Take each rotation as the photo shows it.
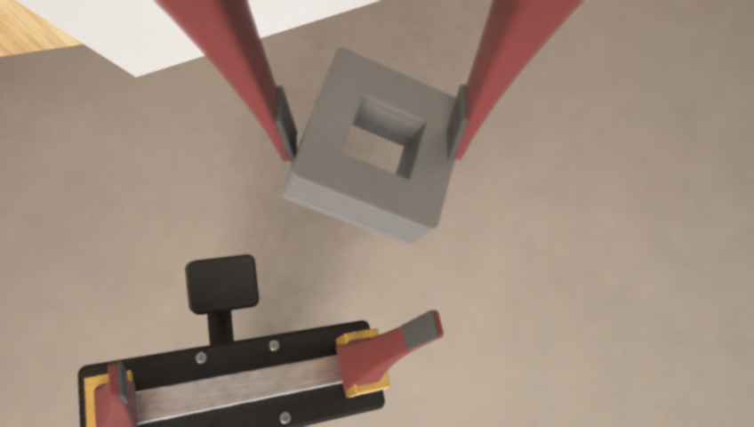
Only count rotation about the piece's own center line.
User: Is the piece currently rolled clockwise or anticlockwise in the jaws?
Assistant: Clockwise
